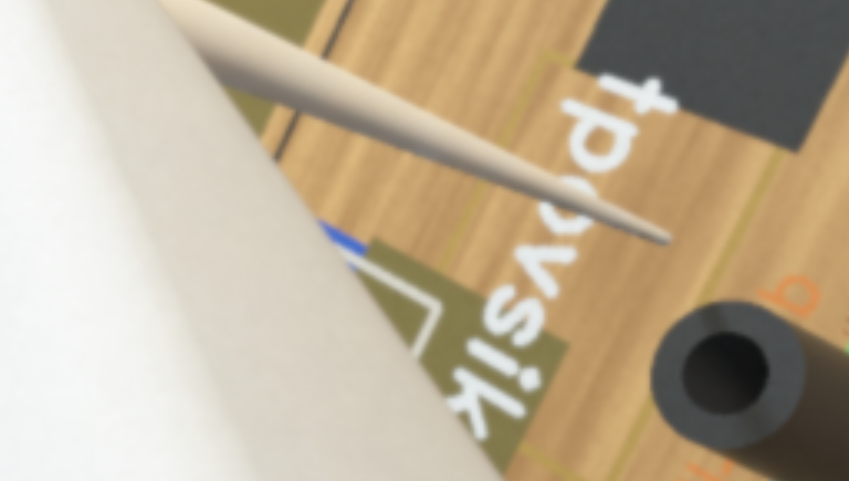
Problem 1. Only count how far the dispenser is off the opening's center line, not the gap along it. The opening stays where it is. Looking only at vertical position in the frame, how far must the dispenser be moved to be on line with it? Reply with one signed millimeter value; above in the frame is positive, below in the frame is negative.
-6.5 mm
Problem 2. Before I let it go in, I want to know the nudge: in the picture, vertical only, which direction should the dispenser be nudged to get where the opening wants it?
Down
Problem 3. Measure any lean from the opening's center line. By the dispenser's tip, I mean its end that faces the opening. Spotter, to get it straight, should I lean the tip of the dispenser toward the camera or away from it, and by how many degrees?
Away from the camera, 2°
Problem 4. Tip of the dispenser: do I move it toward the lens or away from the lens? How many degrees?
Away from the lens, 2°
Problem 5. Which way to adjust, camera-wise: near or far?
Near.
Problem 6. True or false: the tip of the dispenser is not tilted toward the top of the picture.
False
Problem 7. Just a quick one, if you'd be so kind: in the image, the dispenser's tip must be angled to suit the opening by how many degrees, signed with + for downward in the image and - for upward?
+4°
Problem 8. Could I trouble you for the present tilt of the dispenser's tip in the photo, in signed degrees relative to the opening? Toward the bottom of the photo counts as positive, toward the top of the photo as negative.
-4°
